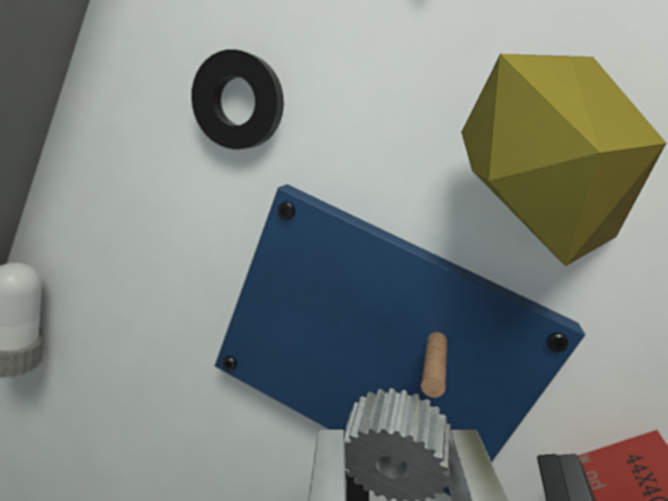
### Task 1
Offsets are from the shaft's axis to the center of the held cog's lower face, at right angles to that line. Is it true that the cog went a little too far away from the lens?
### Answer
No

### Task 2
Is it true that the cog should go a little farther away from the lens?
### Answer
Yes

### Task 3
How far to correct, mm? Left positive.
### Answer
-6 mm

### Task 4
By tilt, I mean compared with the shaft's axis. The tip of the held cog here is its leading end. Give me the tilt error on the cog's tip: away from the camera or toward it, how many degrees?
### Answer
Toward the camera, 12°

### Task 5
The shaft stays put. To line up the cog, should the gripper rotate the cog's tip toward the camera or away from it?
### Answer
Rotate the tip 12° away from the camera.
